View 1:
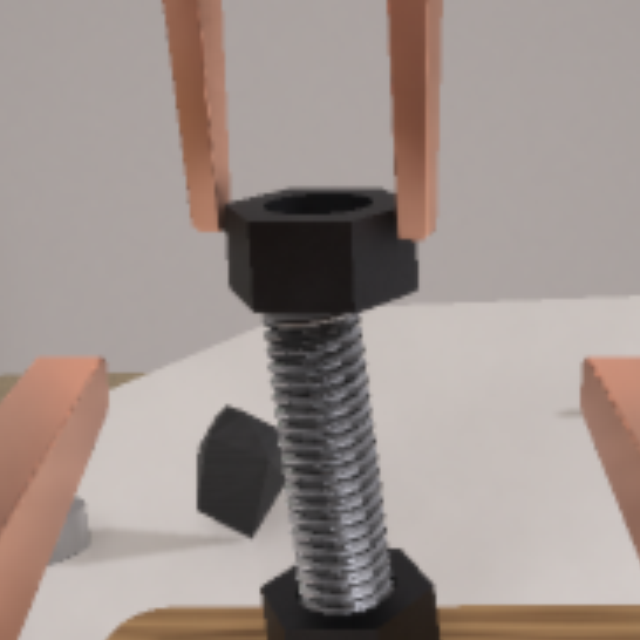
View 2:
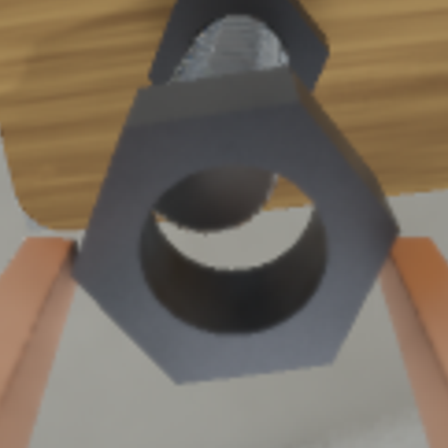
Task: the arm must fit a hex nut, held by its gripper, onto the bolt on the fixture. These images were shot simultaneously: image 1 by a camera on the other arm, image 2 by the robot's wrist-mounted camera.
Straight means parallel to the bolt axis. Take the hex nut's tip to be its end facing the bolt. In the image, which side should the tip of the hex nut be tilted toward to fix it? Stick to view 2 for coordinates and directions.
Right
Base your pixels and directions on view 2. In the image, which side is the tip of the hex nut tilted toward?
Left
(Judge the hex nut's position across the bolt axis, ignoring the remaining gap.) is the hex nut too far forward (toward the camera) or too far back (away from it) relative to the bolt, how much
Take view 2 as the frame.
too far back, 1.2 mm
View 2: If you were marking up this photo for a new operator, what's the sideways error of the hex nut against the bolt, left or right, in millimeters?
Right, 4.5 mm
